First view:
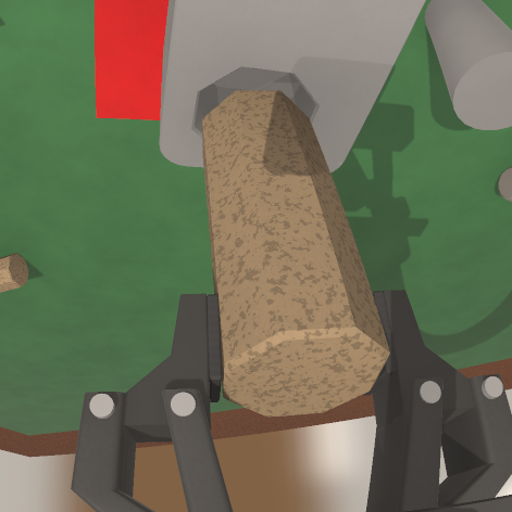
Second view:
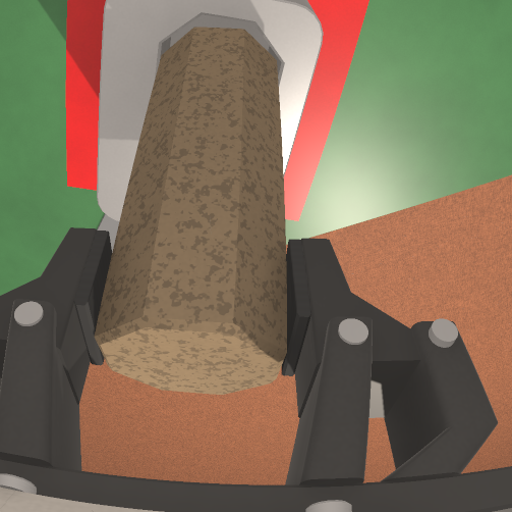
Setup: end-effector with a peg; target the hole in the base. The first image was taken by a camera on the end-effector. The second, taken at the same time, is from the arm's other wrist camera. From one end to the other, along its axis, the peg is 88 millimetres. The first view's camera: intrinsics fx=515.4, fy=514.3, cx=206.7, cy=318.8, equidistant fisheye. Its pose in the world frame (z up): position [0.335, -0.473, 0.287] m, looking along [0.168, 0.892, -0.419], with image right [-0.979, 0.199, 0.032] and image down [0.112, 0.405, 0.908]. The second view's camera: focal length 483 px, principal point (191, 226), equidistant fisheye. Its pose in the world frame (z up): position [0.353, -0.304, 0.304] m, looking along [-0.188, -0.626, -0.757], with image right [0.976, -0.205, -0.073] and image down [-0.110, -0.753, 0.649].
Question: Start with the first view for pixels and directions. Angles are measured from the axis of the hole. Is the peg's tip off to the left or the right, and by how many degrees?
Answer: The left, 3°

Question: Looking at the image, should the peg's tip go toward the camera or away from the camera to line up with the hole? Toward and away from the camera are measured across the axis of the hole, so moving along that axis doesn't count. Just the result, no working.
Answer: toward

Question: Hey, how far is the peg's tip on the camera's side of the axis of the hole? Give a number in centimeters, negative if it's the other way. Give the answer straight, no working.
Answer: -0.27

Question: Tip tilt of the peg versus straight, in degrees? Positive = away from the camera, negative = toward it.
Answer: +12°

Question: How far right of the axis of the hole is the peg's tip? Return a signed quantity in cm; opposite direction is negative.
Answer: -0.08

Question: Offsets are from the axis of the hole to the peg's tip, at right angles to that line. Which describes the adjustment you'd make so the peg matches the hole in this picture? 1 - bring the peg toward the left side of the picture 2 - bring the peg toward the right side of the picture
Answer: 2
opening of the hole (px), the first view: (254, 116)
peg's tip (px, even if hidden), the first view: (254, 134)
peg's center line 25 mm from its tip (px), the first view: (265, 182)
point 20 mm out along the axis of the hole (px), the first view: (260, 162)
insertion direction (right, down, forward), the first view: [-0.03, -0.91, 0.42]
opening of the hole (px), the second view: (218, 75)
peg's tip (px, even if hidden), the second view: (218, 74)
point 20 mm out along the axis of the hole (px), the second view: (216, 103)
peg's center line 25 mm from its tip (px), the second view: (213, 129)
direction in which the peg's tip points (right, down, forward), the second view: [0.09, -0.79, 0.60]
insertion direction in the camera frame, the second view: [0.07, -0.65, 0.76]
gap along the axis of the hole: 0.55 cm
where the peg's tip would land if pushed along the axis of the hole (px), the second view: (219, 67)
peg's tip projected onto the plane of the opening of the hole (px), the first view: (253, 122)

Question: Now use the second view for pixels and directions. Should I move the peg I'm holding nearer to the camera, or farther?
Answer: I should move it farther.

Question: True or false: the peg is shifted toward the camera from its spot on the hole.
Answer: True
